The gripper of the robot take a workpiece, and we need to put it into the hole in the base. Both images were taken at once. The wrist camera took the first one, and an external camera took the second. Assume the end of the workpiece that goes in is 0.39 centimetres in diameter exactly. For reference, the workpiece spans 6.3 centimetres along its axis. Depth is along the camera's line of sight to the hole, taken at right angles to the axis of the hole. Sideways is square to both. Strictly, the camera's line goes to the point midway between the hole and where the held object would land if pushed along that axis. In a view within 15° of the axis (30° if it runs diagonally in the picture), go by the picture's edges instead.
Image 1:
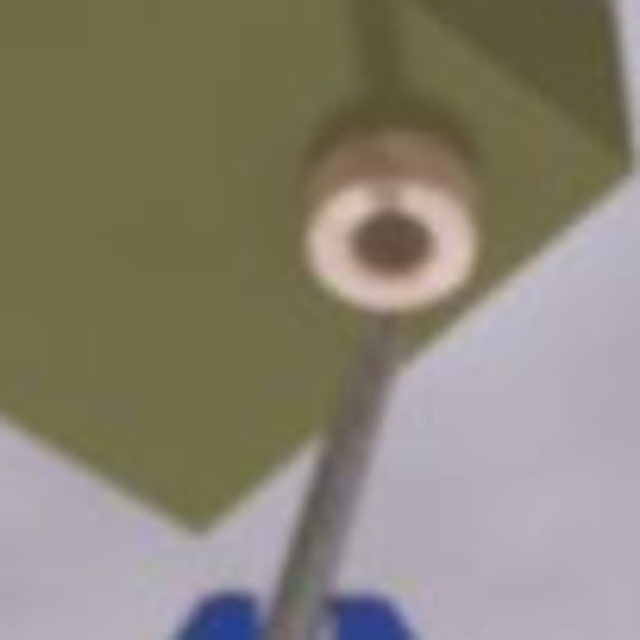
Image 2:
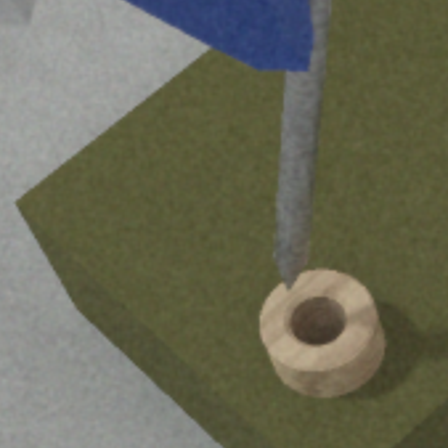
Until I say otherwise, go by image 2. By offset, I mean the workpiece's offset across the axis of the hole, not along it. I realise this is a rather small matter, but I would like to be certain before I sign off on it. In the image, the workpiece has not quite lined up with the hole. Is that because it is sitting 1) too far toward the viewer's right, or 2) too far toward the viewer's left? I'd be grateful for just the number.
2
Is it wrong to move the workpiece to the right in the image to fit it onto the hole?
No
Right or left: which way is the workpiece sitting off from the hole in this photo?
left
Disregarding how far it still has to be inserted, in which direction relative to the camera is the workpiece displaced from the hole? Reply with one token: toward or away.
away
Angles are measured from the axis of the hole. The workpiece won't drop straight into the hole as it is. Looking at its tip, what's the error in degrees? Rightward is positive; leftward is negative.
-16°
